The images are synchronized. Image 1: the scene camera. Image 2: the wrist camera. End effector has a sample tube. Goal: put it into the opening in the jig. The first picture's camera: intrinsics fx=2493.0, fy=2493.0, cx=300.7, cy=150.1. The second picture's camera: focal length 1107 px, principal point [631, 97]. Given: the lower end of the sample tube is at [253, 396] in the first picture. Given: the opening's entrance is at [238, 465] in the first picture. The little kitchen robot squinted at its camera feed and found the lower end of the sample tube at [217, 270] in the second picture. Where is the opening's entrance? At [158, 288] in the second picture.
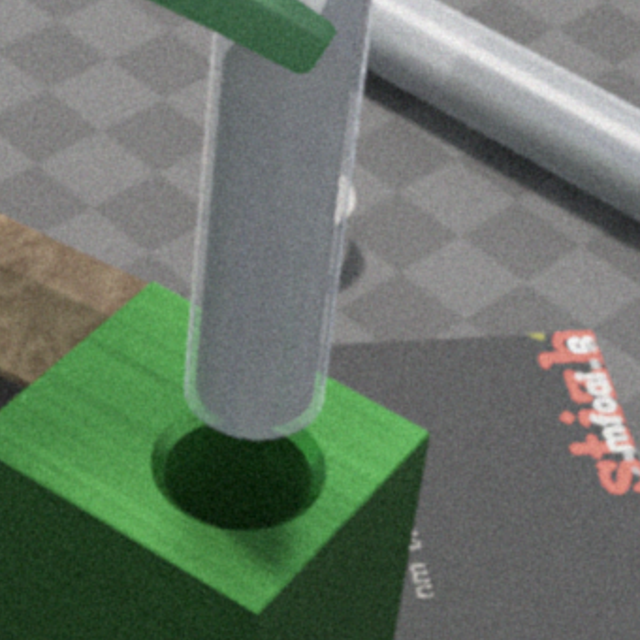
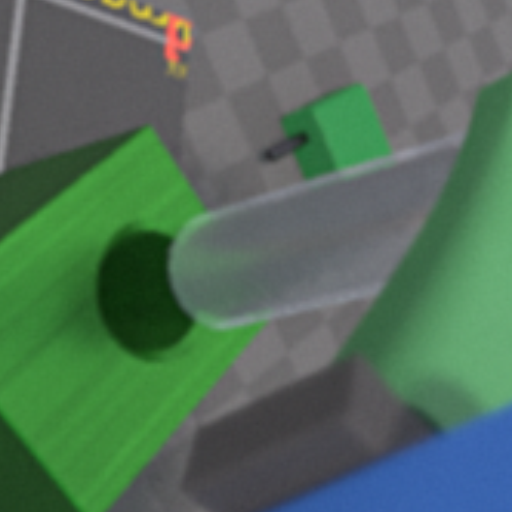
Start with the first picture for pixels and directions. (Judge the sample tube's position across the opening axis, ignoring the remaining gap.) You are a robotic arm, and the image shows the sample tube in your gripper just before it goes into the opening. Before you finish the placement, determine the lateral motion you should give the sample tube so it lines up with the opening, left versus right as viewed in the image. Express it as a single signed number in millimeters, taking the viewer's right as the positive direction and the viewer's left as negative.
-1 mm

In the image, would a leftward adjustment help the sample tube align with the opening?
Yes

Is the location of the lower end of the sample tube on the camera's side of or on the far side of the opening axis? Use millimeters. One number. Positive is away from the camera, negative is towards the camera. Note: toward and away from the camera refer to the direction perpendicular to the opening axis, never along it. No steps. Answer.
0

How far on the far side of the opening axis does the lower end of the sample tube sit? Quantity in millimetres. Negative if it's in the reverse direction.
0

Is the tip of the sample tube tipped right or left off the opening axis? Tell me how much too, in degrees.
0 degrees

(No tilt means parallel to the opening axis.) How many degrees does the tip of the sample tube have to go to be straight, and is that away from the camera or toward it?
4°, away from the camera

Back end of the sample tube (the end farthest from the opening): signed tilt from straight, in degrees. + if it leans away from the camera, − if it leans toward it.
4°
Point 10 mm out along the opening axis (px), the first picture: [244, 418]
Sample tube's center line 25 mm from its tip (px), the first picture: [267, 262]
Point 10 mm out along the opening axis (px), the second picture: [196, 280]
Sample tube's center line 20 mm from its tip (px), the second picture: [294, 249]
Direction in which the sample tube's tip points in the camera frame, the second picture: [-0.83, 0.25, 0.49]
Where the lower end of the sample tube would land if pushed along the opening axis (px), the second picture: [160, 283]
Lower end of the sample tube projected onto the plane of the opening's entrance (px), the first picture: [245, 466]

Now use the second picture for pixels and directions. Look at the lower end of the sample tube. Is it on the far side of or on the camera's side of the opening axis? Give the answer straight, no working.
Far side

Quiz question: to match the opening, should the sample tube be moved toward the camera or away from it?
Toward it

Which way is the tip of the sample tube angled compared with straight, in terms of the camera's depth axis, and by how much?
Away from the camera, 3°
